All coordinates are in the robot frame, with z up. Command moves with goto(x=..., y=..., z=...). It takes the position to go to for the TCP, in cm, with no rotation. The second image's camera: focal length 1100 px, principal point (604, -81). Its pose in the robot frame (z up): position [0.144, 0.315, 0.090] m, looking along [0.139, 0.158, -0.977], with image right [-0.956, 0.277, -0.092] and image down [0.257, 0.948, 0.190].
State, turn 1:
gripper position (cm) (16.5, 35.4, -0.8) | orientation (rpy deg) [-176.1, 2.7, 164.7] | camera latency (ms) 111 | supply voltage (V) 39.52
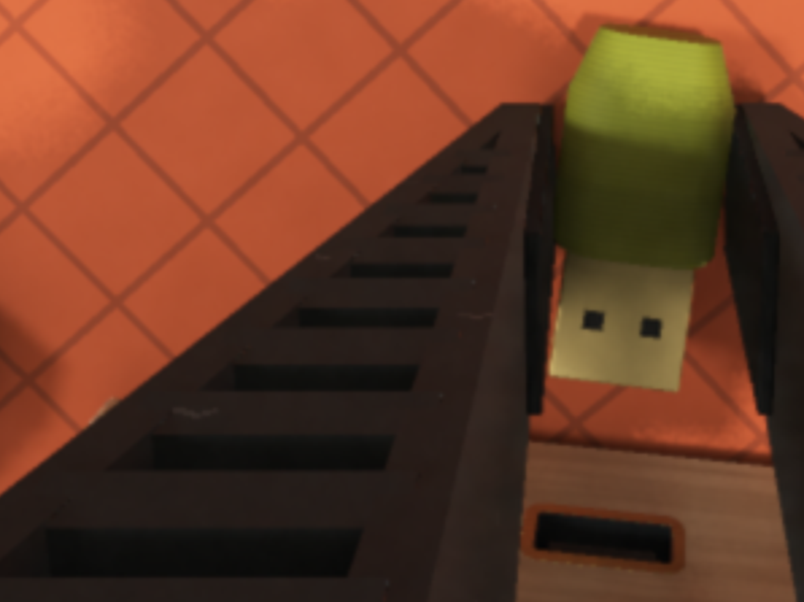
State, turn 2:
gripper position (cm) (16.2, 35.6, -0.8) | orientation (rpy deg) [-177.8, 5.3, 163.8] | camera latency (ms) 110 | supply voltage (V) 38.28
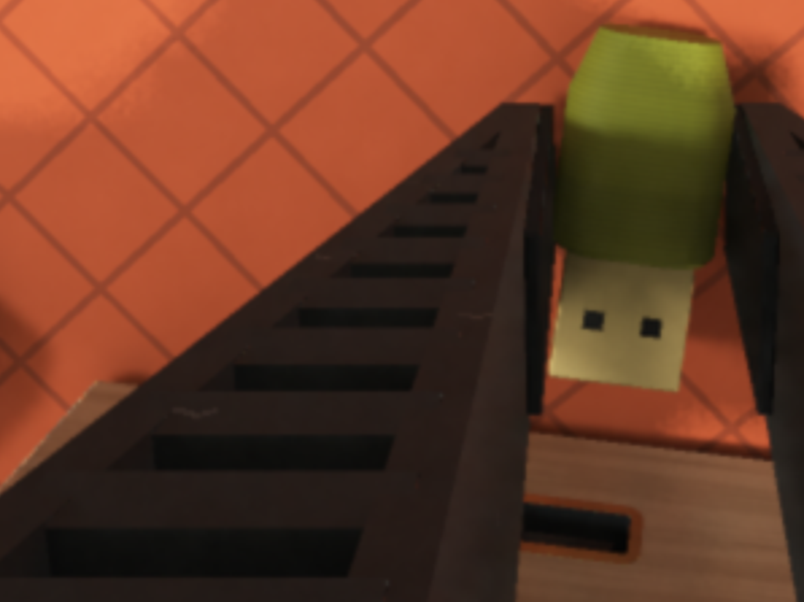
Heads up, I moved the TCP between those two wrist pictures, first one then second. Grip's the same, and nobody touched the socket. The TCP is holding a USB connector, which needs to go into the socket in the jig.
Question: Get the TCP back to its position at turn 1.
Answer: goto(x=16.5, y=35.4, z=-0.8)
